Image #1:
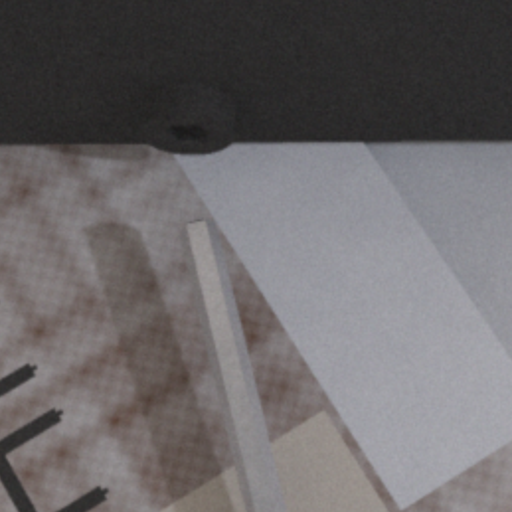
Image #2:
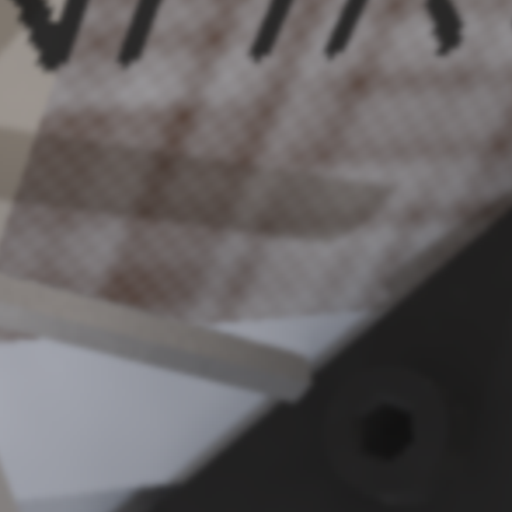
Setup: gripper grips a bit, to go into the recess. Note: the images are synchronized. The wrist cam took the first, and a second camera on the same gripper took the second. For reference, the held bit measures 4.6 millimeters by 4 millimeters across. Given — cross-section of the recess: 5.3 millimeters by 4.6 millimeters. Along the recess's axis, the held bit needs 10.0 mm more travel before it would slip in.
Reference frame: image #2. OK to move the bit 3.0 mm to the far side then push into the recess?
Not yet. That move goes the wrong way. Swing the bit's back end 11° toward the top of the picture and 10° to the near side, pivoting on its tip. Move the bit 3.0 mm to the near side. Then slide it straight in.
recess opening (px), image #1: (187, 135)
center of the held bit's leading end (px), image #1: (196, 224)
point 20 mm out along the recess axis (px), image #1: (183, 298)
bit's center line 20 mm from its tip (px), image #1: (235, 386)
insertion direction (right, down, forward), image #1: [0.00, -0.98, 0.19]
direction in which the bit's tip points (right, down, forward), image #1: [-0.24, -0.96, 0.11]
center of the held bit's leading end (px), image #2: (294, 376)
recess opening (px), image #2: (383, 428)
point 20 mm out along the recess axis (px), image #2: (254, 357)
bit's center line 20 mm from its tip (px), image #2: (106, 326)
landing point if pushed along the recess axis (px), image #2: (356, 410)
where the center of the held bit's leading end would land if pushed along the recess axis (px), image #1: (198, 146)
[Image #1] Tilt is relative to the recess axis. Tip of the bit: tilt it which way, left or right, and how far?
14° to the right
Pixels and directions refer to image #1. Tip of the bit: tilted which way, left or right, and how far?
14° to the left
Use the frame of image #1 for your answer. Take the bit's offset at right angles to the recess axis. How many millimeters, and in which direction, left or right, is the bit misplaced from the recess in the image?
1.4 mm, right
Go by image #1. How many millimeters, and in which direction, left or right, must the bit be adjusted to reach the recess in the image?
1.4 mm, left
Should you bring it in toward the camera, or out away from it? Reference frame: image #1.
In toward the camera
